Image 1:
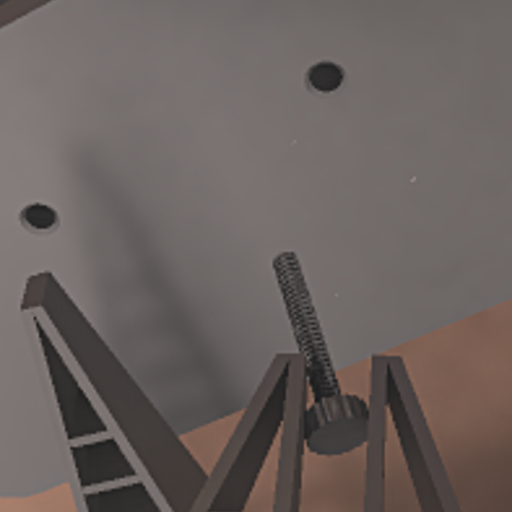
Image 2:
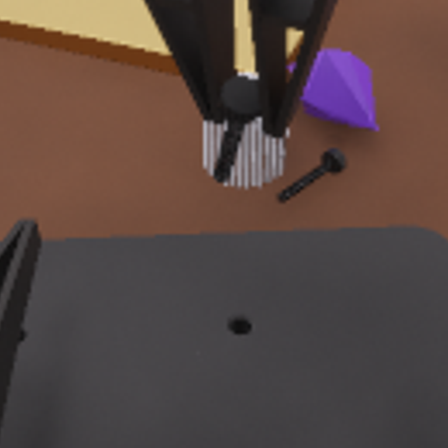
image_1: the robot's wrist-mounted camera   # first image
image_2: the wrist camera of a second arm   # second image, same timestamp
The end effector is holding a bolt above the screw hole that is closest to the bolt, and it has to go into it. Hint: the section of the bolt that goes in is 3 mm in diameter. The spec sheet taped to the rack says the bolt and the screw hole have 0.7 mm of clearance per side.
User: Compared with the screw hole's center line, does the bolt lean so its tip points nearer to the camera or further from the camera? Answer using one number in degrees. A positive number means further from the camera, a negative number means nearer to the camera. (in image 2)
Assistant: 18

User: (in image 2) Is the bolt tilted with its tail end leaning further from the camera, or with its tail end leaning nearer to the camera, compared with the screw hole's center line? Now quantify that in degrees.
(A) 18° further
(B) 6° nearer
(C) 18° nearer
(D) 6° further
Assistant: C

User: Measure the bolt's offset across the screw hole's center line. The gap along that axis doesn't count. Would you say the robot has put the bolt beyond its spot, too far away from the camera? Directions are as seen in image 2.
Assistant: Yes

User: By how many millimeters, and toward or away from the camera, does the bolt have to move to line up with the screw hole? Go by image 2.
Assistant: 2 mm toward the camera.

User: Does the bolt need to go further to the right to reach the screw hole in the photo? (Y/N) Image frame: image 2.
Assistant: Y

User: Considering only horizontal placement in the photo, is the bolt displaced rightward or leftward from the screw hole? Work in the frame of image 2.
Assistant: It's displaced leftward.

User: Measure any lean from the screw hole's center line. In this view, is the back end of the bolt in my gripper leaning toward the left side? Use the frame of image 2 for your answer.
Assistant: No

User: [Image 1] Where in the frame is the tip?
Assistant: (284, 259)

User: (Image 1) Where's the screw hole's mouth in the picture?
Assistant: (326, 80)

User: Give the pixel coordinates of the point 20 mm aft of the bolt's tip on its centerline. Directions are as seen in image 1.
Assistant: (330, 405)

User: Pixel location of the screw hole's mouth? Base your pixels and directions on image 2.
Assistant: (240, 324)

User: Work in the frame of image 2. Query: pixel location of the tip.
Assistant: (221, 176)

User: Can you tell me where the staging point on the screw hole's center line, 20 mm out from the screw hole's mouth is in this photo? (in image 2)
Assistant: (243, 255)

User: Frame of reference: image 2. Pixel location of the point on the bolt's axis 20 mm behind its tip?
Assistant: (240, 109)

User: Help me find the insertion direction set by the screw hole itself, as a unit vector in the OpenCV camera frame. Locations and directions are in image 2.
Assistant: [-0.04, 0.70, 0.71]

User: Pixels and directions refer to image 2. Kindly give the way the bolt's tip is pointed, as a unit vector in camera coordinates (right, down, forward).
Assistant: [-0.17, 0.44, 0.88]

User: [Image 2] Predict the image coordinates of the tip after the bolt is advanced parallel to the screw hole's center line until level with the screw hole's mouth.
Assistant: (218, 316)

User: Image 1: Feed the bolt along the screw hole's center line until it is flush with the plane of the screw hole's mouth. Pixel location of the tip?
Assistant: (288, 80)

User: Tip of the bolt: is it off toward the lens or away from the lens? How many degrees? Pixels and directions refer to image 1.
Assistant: Toward the lens, 13°

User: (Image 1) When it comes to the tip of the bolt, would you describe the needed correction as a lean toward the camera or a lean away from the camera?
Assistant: Away

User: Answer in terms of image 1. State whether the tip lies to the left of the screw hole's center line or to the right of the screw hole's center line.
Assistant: left
